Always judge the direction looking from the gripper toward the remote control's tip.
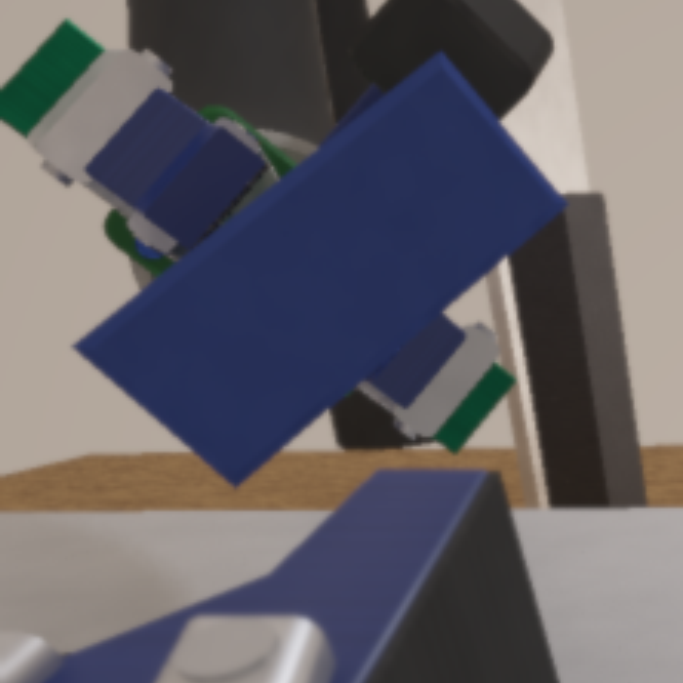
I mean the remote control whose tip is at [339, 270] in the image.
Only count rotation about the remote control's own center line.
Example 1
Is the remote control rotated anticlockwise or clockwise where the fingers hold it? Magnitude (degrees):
9° anticlockwise
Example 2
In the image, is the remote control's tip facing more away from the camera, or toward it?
toward
